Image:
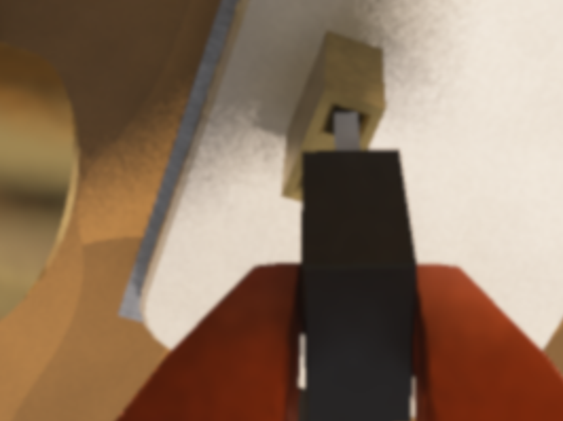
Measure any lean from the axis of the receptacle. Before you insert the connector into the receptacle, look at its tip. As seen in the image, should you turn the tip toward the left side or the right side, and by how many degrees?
The right side, 2 degrees
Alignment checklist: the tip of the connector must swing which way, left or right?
right
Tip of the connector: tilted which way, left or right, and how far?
2° to the left
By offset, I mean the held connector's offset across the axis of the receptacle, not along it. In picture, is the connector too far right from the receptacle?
Yes
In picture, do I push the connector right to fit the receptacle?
No
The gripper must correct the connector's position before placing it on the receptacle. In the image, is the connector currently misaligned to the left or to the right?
To the right
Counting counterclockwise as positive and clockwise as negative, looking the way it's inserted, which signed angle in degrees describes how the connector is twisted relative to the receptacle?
20°
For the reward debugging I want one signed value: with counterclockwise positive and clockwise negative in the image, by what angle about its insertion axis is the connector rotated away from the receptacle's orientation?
20°
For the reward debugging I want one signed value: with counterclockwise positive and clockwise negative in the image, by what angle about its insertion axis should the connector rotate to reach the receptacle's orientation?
-20°
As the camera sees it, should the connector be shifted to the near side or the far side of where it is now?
the far side
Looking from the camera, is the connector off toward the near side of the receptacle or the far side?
Near side
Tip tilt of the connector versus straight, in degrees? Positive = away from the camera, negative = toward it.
+3°
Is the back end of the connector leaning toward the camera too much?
Yes
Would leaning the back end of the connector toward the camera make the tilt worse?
Yes
